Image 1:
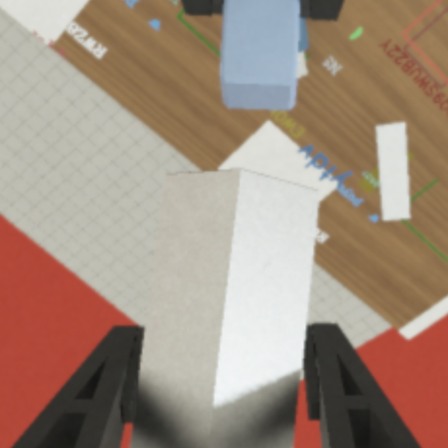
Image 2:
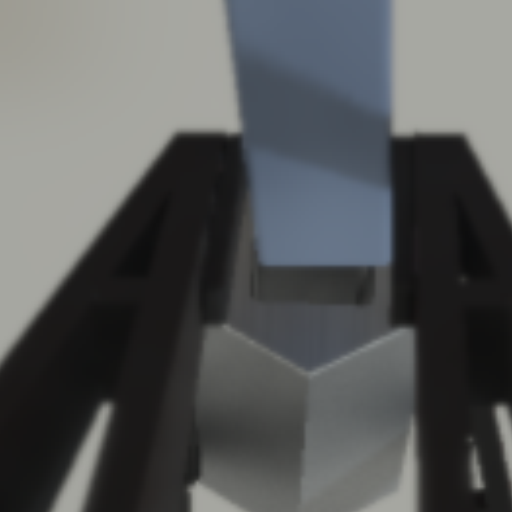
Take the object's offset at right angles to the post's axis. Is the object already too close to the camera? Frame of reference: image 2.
No
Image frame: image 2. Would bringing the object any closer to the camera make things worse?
No
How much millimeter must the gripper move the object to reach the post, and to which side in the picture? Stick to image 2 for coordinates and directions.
1.5 mm to the right
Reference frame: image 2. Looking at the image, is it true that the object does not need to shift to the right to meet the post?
No
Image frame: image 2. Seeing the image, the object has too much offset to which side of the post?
The left
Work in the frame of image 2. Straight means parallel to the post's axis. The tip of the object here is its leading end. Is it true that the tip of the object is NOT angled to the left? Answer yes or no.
yes
